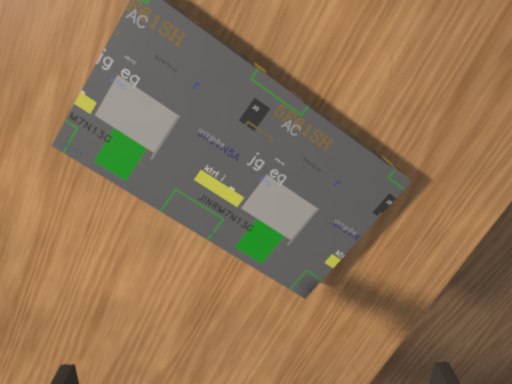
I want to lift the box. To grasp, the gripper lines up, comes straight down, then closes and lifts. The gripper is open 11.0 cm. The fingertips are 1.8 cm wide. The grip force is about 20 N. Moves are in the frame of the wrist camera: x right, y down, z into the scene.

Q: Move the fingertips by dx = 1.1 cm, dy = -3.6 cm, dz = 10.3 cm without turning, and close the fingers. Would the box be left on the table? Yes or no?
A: Yes
